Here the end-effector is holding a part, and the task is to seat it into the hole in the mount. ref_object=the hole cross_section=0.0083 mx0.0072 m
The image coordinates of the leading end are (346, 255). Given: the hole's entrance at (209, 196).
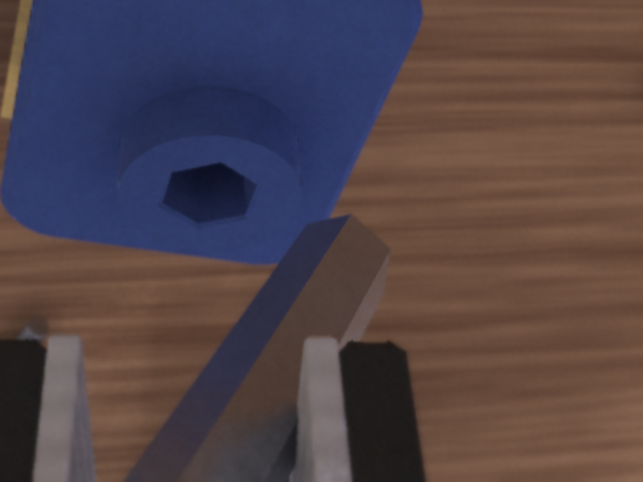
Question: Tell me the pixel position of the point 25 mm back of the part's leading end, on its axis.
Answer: (219, 463)

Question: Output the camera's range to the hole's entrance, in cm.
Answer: 9.9 cm

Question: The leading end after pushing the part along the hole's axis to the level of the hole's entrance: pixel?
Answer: (335, 160)

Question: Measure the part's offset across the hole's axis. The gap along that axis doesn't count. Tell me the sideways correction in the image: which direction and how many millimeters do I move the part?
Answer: Left, 10.4 mm

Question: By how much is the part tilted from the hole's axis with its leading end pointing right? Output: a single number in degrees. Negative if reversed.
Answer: 21

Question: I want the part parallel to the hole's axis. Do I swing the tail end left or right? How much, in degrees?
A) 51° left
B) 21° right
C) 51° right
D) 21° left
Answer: B

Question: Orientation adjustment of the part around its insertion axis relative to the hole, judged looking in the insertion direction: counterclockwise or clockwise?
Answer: clockwise

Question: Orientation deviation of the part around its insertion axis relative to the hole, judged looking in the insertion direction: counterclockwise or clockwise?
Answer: counterclockwise

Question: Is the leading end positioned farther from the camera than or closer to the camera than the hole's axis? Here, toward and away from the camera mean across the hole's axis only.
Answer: Closer

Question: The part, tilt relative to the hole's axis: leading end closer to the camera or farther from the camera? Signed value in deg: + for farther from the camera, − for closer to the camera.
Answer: 27

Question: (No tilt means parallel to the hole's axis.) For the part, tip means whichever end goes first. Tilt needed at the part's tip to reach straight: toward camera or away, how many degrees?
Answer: Toward, 27°
